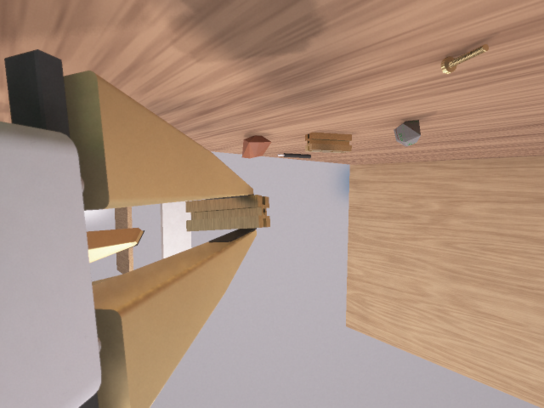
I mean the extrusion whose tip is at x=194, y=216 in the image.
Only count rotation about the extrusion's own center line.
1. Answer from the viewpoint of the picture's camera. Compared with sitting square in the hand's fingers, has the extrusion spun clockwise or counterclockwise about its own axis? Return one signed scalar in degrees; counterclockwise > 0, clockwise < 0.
-7
